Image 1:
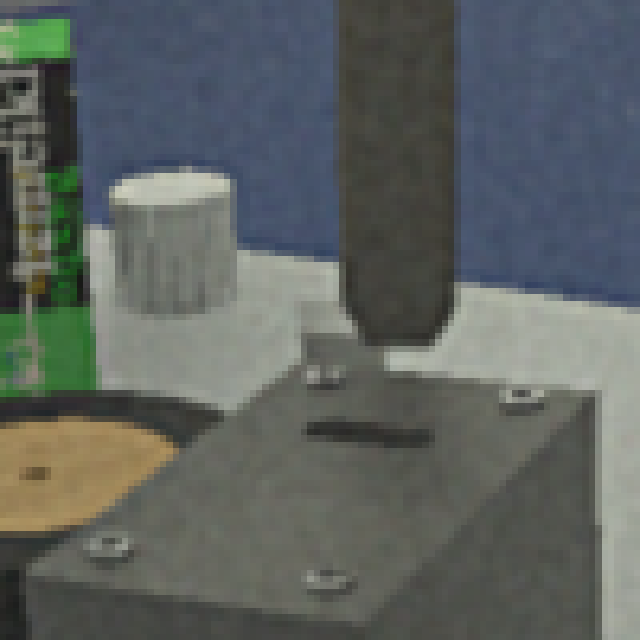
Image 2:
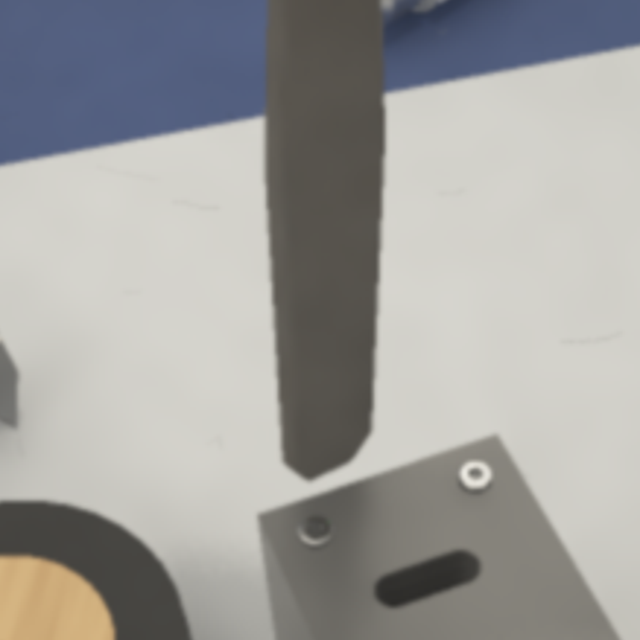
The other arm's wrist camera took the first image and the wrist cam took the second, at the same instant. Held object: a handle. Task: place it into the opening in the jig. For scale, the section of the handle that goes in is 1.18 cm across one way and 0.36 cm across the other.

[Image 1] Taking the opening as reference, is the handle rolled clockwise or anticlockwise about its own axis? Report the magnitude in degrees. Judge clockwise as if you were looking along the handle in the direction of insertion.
anticlockwise, 10°
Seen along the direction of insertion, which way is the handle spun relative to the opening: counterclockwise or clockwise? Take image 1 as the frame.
It's spun counterclockwise.
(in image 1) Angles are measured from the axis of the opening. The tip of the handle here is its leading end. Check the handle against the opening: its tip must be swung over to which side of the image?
Right
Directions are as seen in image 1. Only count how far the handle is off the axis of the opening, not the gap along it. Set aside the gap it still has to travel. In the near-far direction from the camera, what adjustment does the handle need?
Move it nearer the camera.
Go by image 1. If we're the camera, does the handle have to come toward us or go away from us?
toward us
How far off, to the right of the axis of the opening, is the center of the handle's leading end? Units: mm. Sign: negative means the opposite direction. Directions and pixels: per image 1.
3.3
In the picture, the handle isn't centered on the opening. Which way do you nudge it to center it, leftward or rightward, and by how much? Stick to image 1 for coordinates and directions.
Leftward, 3.3 mm
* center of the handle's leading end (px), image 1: (399,344)
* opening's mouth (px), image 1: (369,433)
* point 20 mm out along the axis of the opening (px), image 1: (358,224)
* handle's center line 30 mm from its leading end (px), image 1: (396,46)
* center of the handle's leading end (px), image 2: (327,465)
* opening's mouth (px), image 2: (427,578)
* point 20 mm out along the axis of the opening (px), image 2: (436,466)
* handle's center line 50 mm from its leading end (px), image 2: (324,60)
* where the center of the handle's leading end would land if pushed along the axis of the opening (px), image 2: (328,475)
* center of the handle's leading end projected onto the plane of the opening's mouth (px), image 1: (400,362)
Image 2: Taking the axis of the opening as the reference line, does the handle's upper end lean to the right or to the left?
right
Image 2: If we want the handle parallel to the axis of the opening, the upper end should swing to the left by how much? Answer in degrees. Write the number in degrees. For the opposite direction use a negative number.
2
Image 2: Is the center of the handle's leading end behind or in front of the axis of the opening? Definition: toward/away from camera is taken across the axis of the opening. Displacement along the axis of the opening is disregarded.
behind
